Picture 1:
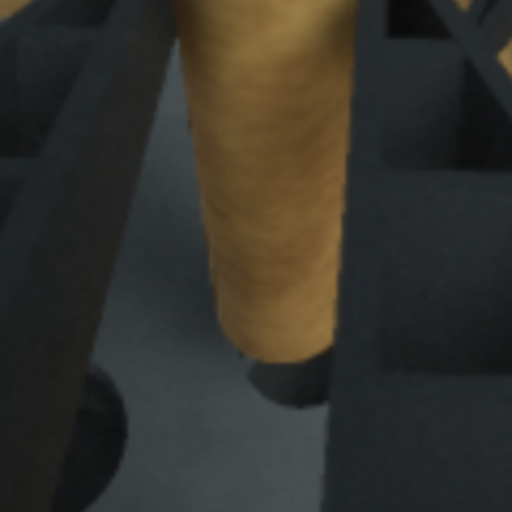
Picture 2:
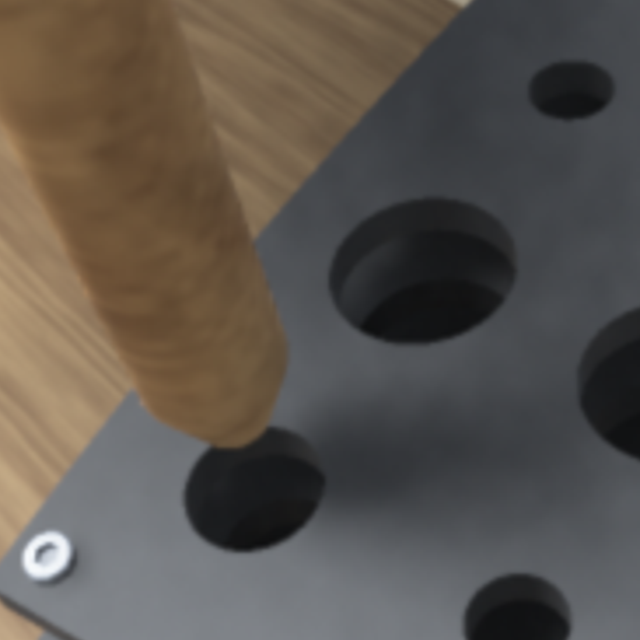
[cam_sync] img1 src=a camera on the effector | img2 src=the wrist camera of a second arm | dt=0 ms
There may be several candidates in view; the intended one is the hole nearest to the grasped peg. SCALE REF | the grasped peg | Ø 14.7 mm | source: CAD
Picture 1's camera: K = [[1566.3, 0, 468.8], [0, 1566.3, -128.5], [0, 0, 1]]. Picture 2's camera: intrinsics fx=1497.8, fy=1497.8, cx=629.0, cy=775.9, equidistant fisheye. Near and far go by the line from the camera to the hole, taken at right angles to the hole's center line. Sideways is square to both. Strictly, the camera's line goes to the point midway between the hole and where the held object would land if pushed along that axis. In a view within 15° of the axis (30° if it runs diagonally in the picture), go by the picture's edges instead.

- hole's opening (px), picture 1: (303, 345)
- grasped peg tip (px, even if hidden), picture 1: (286, 328)
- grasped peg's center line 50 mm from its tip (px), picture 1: (273, 104)
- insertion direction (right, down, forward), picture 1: [-0.07, 0.61, 0.79]
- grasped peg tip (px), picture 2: (234, 415)
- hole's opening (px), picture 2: (253, 487)
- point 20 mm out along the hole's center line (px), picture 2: (203, 378)
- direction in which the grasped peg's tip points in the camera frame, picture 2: [0.01, 0.32, 0.95]
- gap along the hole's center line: 9.8 mm
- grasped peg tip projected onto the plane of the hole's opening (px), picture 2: (256, 466)
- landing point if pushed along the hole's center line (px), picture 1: (287, 361)
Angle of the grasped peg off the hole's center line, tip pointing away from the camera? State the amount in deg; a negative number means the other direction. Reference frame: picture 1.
0
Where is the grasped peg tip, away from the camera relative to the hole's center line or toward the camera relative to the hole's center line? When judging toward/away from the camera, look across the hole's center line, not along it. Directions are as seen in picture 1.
toward
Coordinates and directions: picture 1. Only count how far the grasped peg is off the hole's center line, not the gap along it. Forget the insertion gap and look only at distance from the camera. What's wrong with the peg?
Too close to the camera.
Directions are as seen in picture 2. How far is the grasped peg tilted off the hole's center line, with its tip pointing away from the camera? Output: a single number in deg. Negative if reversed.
0
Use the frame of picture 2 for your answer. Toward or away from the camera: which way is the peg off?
Away from the camera
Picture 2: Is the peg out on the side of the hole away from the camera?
Yes
